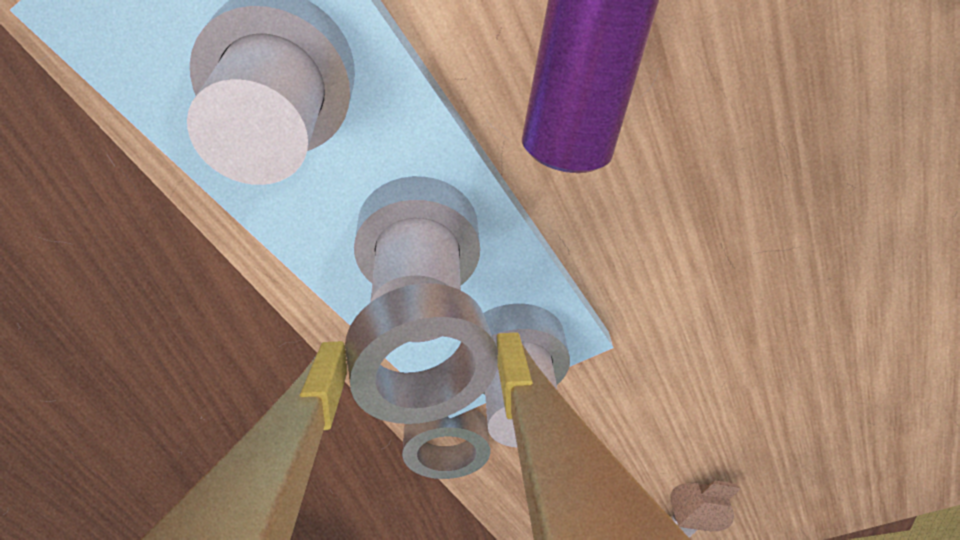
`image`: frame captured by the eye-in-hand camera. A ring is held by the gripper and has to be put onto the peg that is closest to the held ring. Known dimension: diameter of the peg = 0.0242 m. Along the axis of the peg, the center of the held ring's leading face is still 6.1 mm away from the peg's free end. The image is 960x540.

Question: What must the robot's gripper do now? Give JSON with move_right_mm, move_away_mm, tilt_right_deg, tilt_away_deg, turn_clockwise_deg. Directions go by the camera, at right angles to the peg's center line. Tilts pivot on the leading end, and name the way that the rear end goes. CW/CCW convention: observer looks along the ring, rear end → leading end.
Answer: {"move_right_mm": -0.4, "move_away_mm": -4.2, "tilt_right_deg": -11, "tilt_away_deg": 2, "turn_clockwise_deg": 0}
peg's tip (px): (416, 310)
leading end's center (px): (417, 338)
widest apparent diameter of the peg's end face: 92 px
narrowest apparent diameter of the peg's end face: 66 px
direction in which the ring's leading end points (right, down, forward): [-0.26, -0.60, 0.75]
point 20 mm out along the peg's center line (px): (414, 367)
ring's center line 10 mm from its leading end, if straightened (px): (416, 367)
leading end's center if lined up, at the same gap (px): (415, 326)
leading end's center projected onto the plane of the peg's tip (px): (417, 321)
